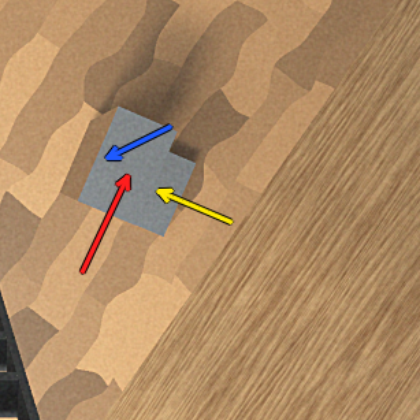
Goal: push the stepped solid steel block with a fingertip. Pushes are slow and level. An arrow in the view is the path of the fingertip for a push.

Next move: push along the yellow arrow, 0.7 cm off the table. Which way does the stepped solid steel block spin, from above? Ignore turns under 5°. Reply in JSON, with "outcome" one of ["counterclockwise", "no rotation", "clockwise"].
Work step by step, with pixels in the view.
The push goes from (230, 221) to (159, 191).
In the view, it goes mostly left.
The center of mass is at (116, 169). Projected to the push's height, it's at (106, 169).
The push's line passes through the center of mass.
Pushing left, through the center of mass, slides it with almost no turn.
Answer: {"outcome": "no rotation"}
